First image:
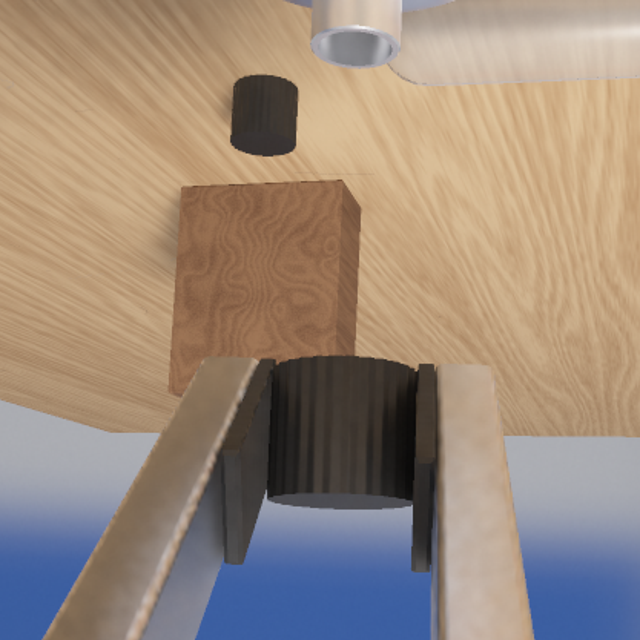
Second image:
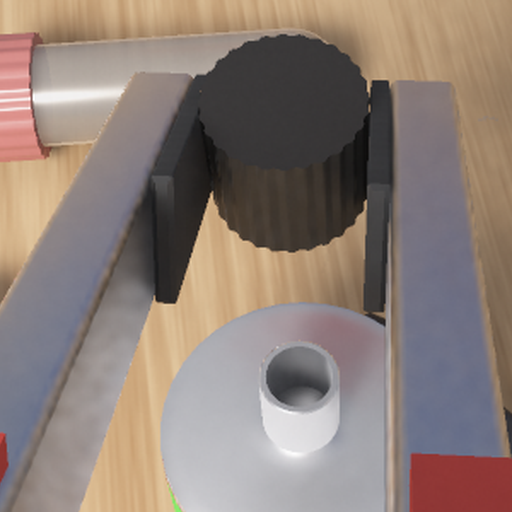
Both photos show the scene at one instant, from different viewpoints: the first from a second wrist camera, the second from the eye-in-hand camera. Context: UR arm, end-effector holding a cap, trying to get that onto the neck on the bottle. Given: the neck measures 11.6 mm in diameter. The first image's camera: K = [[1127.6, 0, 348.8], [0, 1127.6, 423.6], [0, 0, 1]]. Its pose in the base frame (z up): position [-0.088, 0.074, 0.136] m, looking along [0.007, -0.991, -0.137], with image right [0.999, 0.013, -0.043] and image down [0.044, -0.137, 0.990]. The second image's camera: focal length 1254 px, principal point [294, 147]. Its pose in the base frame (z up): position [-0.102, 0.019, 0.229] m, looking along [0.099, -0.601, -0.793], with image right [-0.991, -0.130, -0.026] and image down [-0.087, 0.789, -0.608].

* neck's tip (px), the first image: [355, 49]
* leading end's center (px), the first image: [344, 372]
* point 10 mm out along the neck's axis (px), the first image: [351, 123]
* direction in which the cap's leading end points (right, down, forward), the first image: [0.03, -0.98, 0.18]
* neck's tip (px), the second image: [299, 376]
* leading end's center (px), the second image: [290, 185]
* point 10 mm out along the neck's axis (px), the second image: [297, 342]
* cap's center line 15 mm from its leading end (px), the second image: [284, 107]
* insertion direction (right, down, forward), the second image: [0.03, 0.61, 0.79]
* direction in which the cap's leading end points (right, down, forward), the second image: [0.04, 0.58, 0.81]
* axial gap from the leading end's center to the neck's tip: 41.5 mm
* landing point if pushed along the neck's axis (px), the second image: [298, 354]
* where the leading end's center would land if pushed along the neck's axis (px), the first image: [358, 61]
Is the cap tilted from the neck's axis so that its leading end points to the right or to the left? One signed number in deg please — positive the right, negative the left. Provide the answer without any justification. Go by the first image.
-1
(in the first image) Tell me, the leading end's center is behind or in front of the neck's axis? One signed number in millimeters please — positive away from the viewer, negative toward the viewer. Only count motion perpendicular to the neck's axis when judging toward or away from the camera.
3.5
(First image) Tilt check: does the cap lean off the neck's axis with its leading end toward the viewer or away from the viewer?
away
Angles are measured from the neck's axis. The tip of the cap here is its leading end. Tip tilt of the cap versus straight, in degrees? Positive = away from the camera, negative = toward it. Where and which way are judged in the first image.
+2°
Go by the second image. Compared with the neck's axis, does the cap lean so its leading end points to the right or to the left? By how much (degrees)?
right, 1°
